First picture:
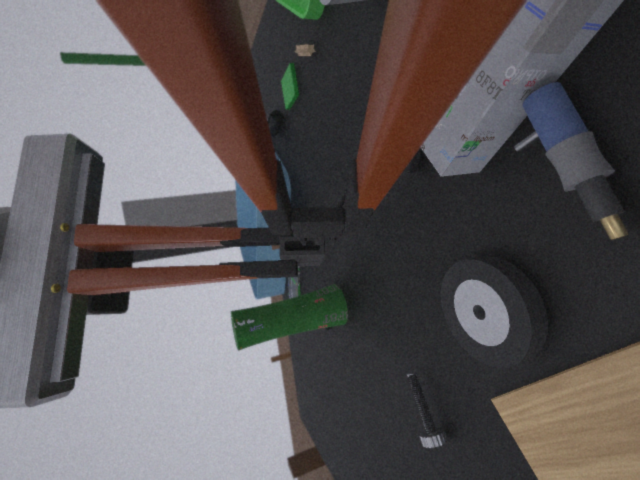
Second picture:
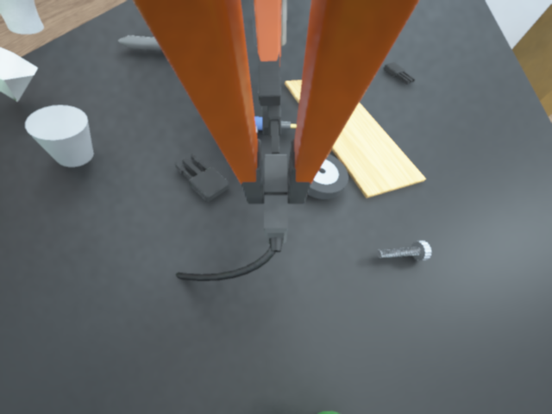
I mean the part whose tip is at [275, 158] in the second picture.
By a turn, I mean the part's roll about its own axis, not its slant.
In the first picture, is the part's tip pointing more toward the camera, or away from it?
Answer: Away
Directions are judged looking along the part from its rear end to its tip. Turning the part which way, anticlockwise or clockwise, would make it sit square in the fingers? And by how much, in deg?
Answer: 0°
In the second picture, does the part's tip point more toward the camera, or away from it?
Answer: Toward
